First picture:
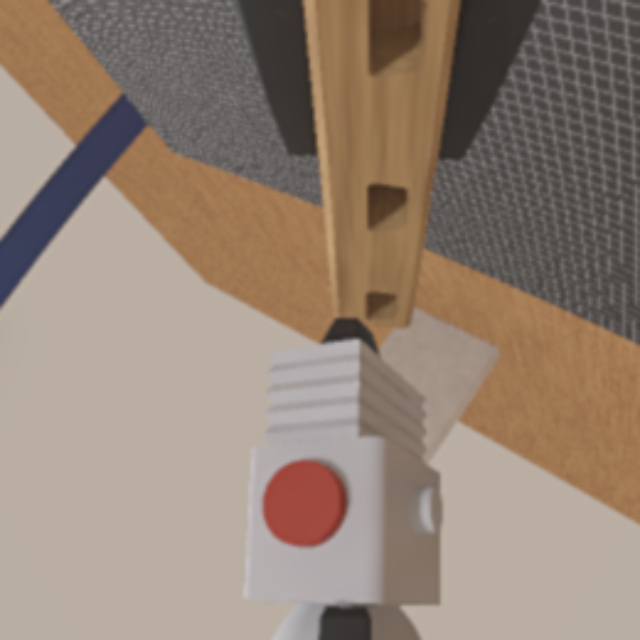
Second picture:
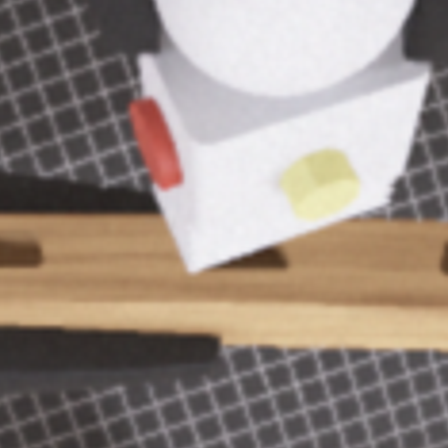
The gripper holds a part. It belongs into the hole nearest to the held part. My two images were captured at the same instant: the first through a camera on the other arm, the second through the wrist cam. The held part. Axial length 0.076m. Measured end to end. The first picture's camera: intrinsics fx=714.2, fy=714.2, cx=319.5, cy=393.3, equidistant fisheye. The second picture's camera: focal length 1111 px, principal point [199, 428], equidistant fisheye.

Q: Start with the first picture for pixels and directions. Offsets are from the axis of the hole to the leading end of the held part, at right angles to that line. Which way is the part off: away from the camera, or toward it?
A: away
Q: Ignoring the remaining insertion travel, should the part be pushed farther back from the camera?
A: No.
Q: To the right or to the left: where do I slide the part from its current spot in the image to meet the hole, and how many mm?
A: To the right, 6.0 mm
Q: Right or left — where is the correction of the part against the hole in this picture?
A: Right
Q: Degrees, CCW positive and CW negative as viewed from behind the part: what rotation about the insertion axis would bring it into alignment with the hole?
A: -23°
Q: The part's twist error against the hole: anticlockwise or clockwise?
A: The twist error is anticlockwise.
